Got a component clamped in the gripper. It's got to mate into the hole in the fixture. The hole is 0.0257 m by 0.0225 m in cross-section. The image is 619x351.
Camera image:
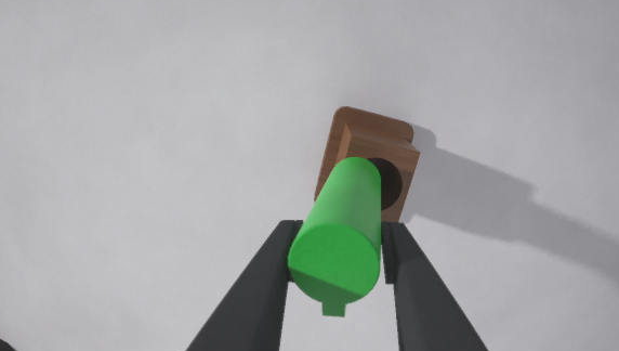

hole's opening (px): (374, 185)
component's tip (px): (355, 182)
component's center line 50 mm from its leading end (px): (342, 231)
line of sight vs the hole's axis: 18°
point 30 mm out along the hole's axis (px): (385, 212)
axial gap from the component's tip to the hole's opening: 3.1 mm
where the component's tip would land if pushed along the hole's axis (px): (354, 179)
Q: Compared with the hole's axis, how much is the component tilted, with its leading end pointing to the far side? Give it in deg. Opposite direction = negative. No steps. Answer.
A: 4
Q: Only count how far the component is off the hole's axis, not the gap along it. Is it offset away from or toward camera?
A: Toward
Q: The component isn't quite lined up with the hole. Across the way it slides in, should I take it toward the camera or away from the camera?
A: away
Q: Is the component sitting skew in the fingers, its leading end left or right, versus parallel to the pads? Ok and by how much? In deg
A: right, 5°
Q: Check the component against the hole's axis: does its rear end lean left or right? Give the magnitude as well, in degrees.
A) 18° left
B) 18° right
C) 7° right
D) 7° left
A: D
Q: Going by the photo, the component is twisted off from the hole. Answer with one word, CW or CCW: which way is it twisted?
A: CCW
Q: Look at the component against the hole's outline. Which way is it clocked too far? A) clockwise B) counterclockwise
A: B
